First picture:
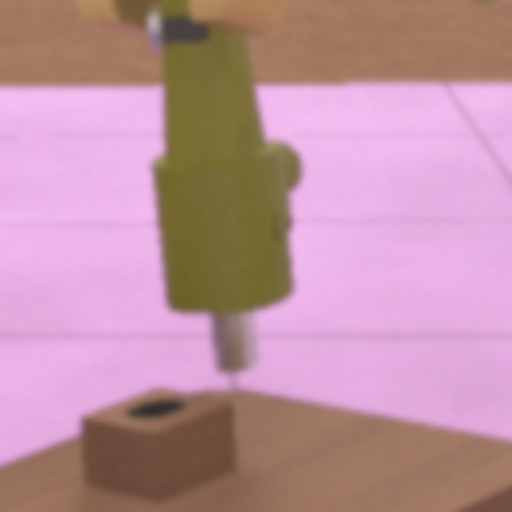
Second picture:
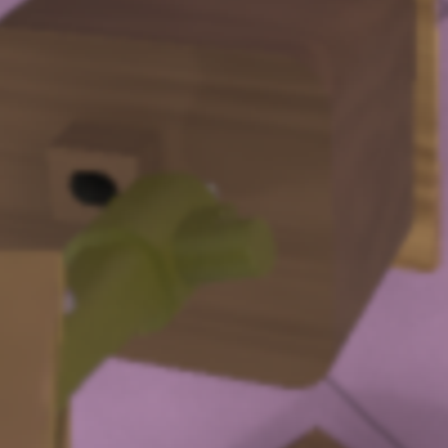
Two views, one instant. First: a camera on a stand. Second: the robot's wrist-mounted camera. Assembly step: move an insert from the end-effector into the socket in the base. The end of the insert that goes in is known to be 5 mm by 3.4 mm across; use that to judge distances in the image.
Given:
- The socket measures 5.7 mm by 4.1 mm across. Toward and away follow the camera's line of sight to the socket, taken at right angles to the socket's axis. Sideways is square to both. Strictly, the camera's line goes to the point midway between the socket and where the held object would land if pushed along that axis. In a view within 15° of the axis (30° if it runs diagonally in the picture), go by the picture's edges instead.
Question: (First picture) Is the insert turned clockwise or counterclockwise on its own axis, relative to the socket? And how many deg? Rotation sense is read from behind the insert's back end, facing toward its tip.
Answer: Can't tell exactly from this view: probably between 1 degree counterclockwise and 28 degrees counterclockwise. I'd look again from closer, or from another side.

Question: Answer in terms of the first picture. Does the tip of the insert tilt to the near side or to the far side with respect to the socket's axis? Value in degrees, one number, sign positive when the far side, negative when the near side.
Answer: -1

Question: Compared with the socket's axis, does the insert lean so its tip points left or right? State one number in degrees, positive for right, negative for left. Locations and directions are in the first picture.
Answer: 2

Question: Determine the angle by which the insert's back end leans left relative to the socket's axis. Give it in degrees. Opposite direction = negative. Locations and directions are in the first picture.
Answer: 2

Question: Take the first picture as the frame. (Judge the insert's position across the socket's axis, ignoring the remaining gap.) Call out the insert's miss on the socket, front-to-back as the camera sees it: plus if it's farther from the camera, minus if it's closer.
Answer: +10 mm

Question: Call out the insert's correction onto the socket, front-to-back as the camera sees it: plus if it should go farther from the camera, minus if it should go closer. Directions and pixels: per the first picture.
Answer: -10 mm

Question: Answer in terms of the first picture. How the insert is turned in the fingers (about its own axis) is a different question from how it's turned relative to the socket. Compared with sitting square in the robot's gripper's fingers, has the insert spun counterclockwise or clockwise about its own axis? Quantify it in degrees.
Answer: Hard to tell from this view: probably between 1 degree counterclockwise and 29 degrees counterclockwise. I'd look again from closer, or from another side.

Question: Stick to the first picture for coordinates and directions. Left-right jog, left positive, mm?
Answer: 7 mm
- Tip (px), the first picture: (237,366)
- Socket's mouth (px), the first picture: (156,409)
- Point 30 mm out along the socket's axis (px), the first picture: (132,66)
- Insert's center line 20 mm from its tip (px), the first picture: (214,147)
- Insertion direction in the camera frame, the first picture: [0.11, 0.97, 0.24]
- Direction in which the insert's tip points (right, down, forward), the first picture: [0.14, 0.97, 0.21]
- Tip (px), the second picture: (198,197)
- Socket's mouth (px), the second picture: (93,188)
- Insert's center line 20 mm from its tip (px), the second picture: (115,285)
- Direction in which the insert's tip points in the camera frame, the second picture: [0.37, -0.44, 0.82]
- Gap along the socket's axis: 1 mm
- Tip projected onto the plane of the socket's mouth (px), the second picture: (200,195)
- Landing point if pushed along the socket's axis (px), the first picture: (237,372)

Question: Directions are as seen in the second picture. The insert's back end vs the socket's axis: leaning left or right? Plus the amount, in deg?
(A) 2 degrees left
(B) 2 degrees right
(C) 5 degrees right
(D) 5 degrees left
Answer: A
